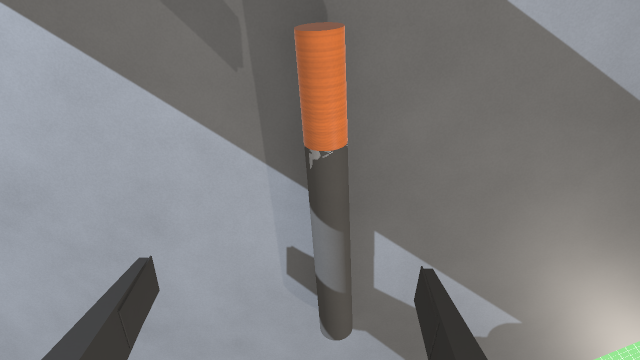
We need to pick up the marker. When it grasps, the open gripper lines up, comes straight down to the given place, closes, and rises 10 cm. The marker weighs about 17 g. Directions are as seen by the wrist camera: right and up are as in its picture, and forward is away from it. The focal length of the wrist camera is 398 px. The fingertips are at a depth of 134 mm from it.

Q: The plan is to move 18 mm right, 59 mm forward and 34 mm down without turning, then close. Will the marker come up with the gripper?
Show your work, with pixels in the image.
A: Open fingertips: (243, 315) and (425, 322)
Their height above the table: 8 mm
Way in: clear.
The fingers overlap it by 8 mm from their tips.
Width at the pads: 16 mm
Once gripped, the pads press on it about 5° from head-on.
Weight: about 17 g
Center of mass: (329, 208), 65 mm horizontally from the middle of where it's gripped
The pads can hold that.
Answer: Yes
